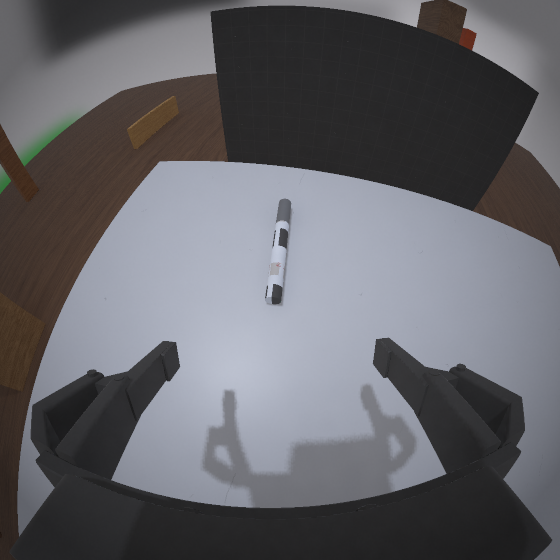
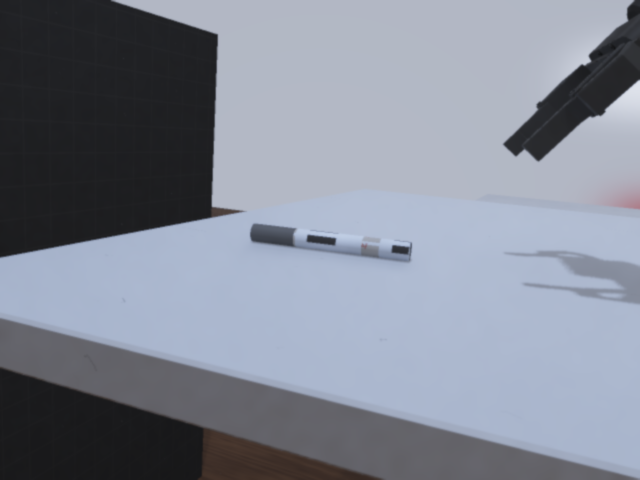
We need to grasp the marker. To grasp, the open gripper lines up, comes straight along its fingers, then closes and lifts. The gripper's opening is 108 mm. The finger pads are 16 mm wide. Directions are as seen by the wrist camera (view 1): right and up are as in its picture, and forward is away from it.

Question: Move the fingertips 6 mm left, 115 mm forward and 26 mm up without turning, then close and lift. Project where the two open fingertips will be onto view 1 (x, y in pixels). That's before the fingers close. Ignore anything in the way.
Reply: (217, 295) and (326, 294)

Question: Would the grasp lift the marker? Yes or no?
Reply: Yes

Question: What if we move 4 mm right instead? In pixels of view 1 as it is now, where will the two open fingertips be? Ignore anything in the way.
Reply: (185, 355) and (381, 351)

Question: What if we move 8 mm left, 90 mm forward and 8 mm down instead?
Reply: (209, 334) and (329, 333)
